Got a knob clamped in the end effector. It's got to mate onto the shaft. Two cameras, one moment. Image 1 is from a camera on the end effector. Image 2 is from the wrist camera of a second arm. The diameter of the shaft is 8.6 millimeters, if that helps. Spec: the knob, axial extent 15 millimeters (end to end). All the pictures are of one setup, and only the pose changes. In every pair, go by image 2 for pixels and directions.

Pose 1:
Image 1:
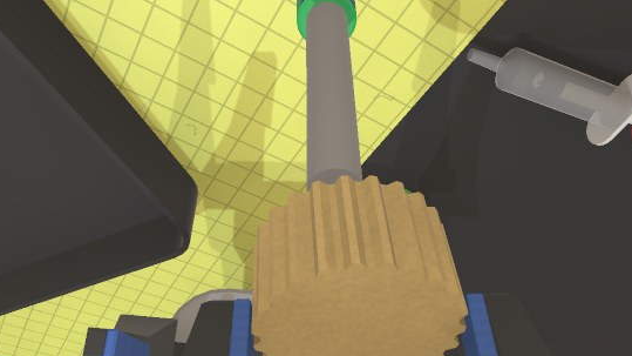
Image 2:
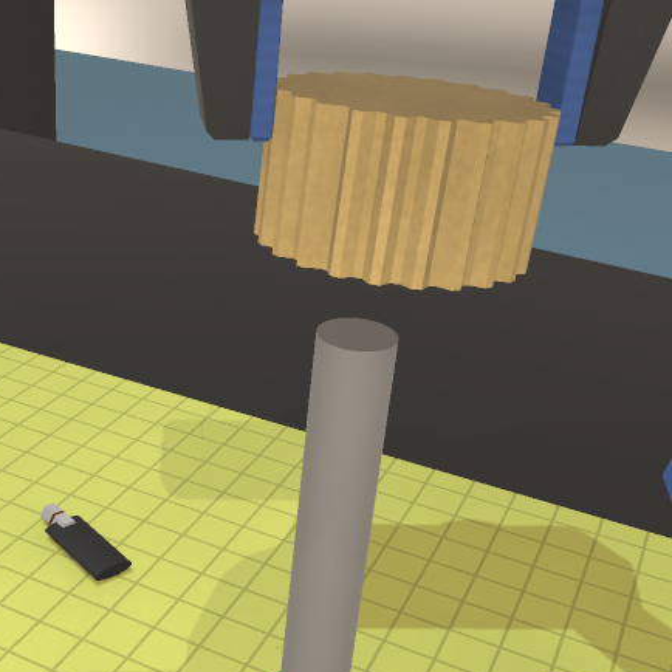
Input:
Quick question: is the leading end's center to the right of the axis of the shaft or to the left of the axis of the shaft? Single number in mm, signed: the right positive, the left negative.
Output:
2
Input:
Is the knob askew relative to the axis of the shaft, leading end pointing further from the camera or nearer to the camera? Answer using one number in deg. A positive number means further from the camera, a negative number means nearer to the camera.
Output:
-3.2
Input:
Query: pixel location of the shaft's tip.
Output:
(357, 334)

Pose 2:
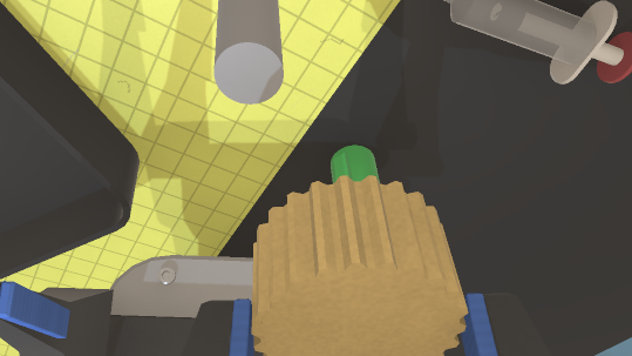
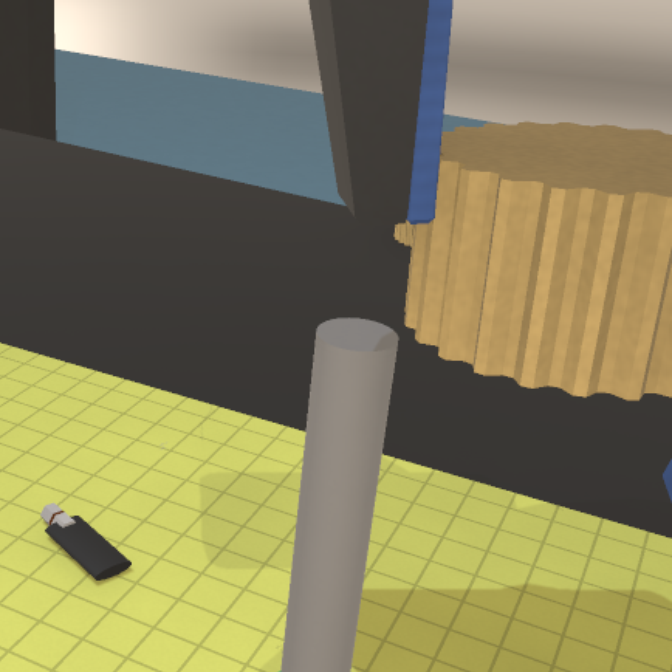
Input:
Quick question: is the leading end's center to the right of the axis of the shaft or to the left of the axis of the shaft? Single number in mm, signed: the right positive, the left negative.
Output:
19
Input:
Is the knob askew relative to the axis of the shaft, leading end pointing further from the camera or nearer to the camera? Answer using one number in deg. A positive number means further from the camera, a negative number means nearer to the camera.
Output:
-2.4
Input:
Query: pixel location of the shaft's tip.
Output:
(357, 334)

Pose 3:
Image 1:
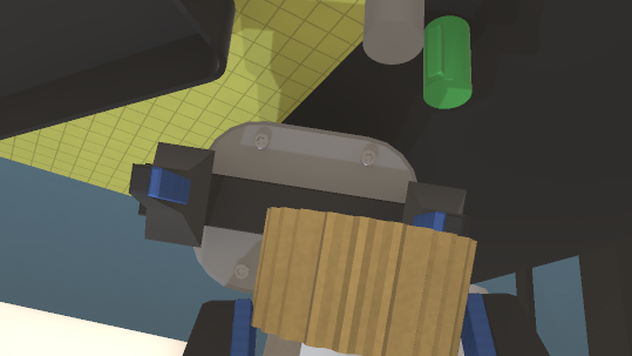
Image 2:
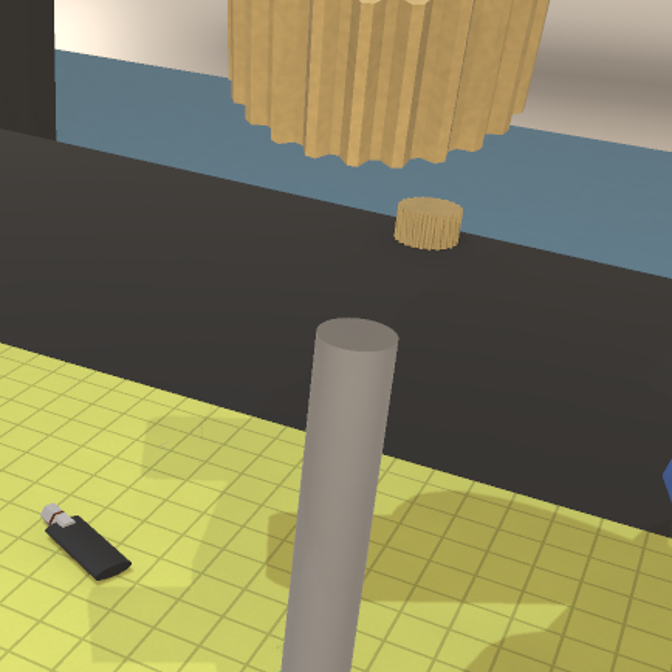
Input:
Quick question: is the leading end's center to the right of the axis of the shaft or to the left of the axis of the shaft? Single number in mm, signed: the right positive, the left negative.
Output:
-1
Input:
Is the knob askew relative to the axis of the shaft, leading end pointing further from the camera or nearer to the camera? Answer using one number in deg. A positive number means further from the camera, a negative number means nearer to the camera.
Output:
22.7
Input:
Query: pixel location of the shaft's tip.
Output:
(357, 334)

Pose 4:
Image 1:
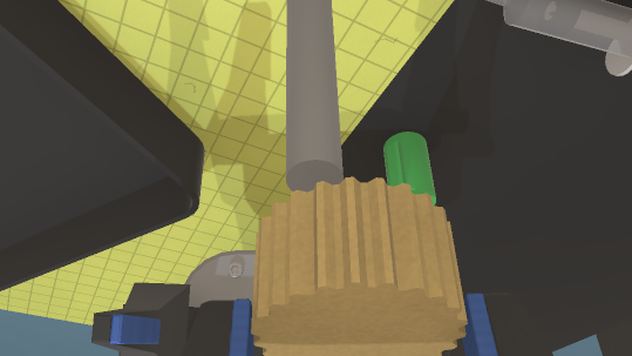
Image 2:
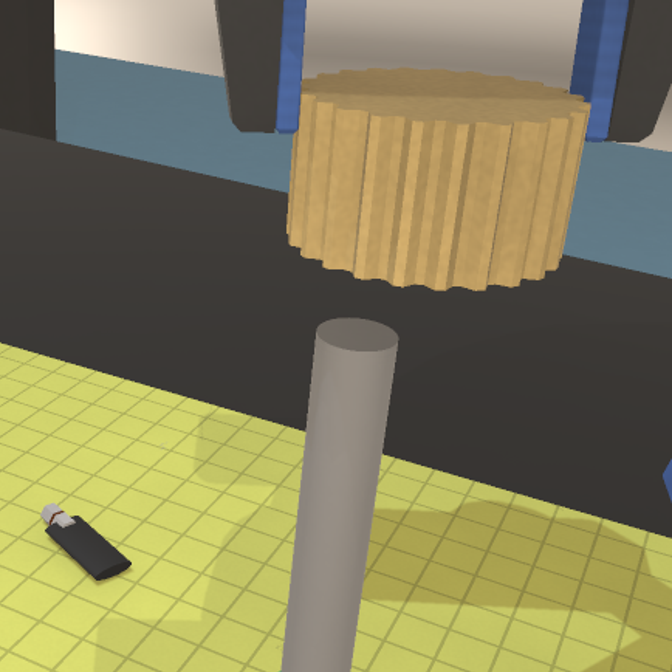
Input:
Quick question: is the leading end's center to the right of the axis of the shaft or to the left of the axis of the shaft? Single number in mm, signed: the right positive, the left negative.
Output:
5
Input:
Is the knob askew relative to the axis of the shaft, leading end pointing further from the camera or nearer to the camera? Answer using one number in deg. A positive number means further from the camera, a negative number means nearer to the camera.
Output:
-0.5
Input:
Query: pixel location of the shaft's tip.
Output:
(357, 334)
